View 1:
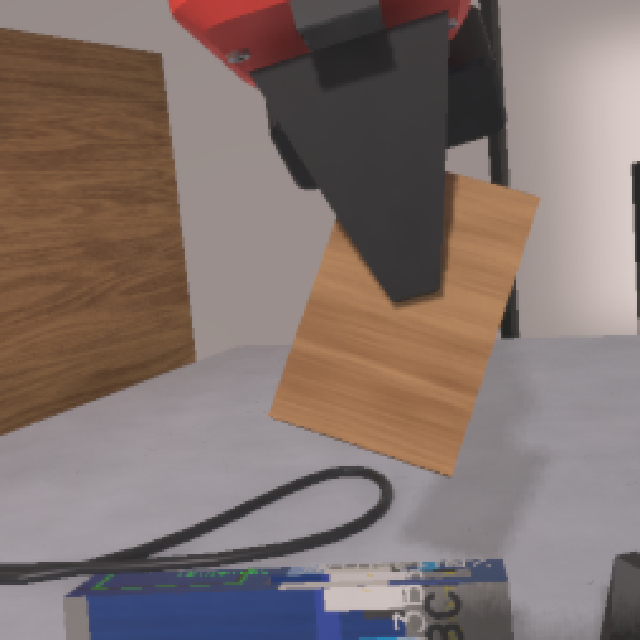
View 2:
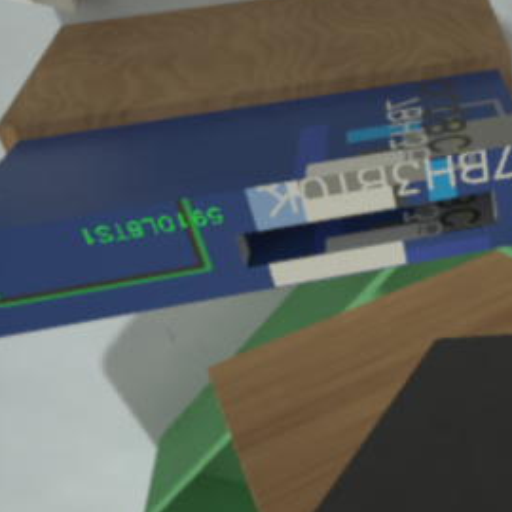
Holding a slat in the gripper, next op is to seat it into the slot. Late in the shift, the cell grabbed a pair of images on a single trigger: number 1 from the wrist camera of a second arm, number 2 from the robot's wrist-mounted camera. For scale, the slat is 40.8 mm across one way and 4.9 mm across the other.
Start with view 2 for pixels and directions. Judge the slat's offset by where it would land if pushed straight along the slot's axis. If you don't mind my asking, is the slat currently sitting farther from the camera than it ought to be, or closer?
closer
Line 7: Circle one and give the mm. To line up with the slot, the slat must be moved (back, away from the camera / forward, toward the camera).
Back, away from the camera, 4 mm
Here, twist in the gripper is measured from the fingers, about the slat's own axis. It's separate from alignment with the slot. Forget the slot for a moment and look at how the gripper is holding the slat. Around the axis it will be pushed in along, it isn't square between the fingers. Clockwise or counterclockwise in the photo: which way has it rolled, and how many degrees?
clockwise, 5 degrees
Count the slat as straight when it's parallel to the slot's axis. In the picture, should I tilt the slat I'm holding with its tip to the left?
No
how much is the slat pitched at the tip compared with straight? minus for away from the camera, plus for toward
-16°
